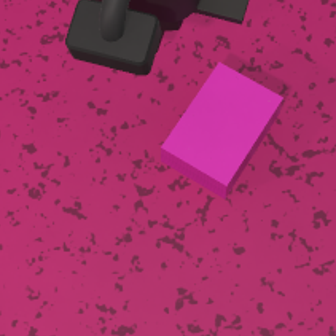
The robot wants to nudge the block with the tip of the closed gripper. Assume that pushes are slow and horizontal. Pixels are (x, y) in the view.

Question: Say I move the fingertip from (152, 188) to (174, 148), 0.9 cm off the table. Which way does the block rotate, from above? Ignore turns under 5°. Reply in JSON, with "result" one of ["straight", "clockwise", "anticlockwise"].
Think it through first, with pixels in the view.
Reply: In the view, it goes mostly up.
The center of mass is at (222, 129).
The push's line passes left of the center of mass.
Pushing up, left of the center of mass, turns it clockwise.
Answer: {"result": "clockwise"}
